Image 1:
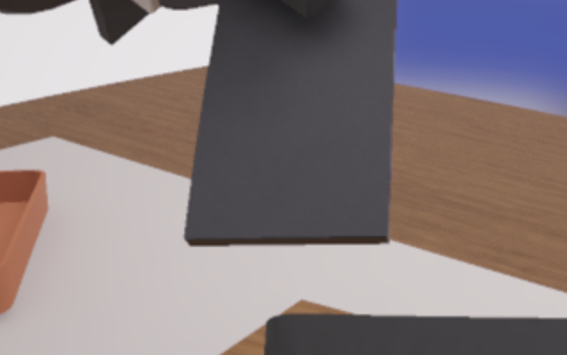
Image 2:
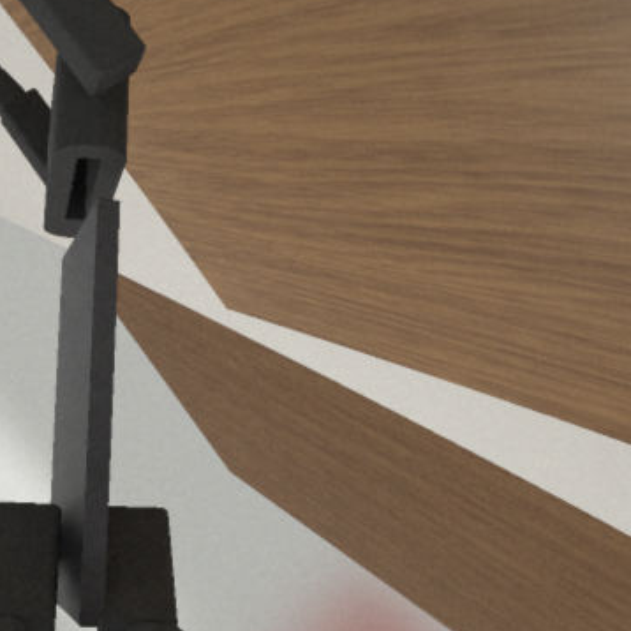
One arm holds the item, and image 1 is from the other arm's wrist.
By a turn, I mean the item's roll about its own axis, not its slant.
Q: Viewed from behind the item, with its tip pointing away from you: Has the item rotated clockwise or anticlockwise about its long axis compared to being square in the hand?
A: Clockwise
